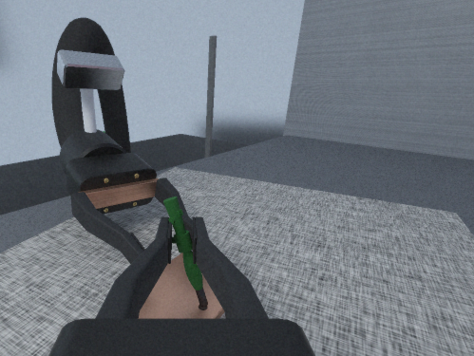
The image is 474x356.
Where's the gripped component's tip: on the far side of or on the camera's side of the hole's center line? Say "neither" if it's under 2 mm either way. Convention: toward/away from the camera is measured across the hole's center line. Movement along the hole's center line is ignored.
neither
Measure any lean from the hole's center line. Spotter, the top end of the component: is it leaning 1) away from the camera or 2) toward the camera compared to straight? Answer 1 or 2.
1
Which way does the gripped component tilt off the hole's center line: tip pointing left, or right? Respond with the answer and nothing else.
Right
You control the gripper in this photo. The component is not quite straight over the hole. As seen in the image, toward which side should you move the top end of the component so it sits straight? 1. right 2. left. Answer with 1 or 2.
1
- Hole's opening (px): (203, 306)
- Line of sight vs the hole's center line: 45°
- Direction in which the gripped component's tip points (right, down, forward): [0.29, 0.93, 0.24]
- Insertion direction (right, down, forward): [0.00, 0.90, 0.44]
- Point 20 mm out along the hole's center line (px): (203, 285)
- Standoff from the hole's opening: 1.2 mm
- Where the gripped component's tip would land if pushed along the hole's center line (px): (204, 305)
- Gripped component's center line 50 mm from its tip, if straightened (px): (207, 248)
